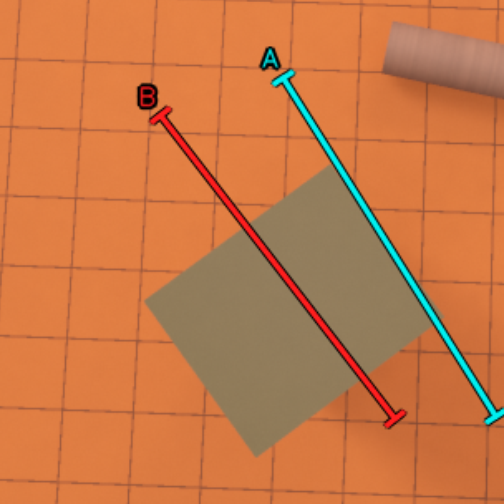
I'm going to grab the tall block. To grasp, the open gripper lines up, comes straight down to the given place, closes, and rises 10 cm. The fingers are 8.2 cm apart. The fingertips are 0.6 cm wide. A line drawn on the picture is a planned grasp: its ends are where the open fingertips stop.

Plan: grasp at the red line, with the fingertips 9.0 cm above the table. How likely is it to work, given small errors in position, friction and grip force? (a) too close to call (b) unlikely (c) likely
c
